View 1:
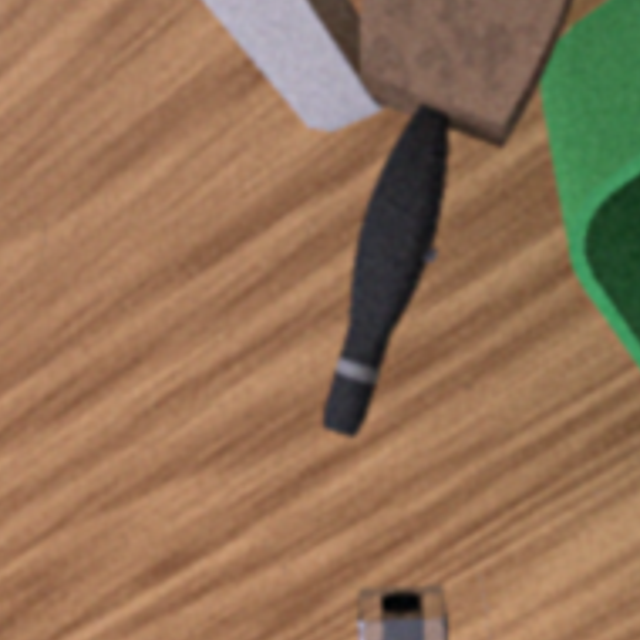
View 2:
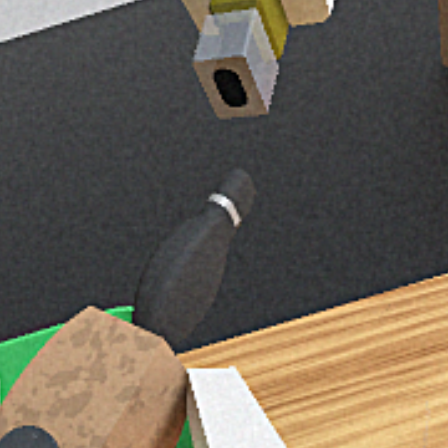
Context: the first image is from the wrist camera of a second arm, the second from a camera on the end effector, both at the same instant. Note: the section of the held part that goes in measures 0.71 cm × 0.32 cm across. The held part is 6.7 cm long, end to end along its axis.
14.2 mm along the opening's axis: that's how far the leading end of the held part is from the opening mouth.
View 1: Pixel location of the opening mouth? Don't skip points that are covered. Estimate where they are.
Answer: [401, 602]
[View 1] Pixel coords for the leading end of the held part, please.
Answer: [340, 431]
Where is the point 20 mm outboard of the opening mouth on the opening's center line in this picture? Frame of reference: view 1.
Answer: [391, 357]
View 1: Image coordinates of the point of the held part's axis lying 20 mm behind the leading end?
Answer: [415, 180]
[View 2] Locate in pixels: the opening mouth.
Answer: [230, 88]
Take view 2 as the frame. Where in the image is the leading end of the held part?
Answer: [244, 180]
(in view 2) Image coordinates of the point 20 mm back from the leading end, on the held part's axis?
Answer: [164, 310]
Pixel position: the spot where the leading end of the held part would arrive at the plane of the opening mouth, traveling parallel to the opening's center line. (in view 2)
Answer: [265, 93]
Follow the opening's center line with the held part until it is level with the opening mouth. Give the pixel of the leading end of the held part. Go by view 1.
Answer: [349, 599]
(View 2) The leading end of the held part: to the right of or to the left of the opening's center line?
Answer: right
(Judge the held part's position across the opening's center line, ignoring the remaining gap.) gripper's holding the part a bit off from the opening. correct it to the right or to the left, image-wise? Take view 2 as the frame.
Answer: to the left
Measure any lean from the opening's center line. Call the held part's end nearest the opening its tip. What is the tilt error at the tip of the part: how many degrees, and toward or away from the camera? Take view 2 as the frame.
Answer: 12° toward the camera
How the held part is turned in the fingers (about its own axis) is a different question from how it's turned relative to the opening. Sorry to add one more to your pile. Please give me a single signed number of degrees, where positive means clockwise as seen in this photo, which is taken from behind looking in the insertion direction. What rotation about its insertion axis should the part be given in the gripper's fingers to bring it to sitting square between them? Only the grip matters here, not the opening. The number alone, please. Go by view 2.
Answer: 25
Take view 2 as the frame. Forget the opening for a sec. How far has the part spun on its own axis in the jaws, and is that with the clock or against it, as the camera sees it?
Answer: 25 degrees against the clock
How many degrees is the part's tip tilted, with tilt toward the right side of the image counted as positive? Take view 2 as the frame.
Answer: 16°
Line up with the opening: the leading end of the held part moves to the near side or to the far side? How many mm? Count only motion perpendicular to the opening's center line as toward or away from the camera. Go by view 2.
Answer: far side, 0.6 mm
